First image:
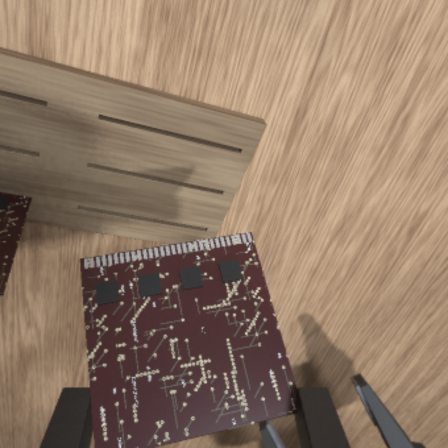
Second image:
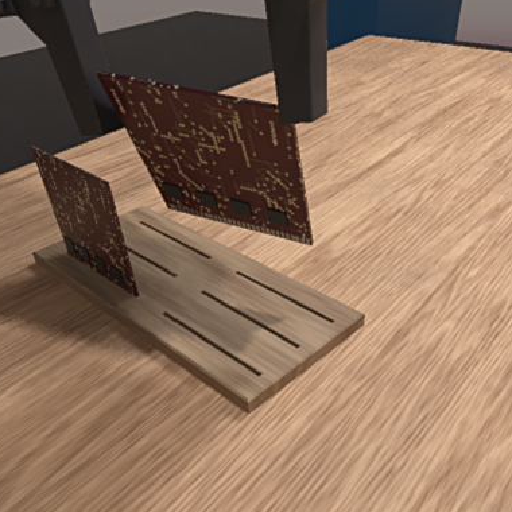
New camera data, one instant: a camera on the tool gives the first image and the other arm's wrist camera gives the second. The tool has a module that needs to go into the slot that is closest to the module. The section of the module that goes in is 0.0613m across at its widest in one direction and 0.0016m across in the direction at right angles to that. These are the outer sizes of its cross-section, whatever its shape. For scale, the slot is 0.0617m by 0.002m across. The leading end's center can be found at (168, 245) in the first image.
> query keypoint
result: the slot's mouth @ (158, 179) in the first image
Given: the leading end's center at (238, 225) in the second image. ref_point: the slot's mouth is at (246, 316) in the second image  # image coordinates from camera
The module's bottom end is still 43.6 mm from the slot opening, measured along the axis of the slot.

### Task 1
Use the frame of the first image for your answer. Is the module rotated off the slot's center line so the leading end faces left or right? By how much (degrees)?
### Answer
2° left
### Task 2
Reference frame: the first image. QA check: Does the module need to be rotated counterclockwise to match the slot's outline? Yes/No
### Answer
No
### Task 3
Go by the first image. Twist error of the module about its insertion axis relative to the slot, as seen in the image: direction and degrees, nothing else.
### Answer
counterclockwise 19°
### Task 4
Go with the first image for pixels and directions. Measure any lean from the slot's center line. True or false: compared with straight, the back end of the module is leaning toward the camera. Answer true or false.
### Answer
false
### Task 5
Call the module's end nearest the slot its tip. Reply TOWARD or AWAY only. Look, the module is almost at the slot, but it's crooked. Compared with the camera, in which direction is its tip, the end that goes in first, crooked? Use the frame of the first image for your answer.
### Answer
TOWARD
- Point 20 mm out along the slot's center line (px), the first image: (162, 206)
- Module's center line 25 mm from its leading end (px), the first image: (181, 315)
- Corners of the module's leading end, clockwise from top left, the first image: (82, 258), (248, 231), (247, 233), (83, 259)
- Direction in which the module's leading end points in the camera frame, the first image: [-0.20, -0.86, 0.47]
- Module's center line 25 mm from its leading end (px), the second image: (221, 179)
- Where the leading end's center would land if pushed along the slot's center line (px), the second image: (247, 317)
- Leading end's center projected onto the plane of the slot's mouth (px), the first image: (158, 179)
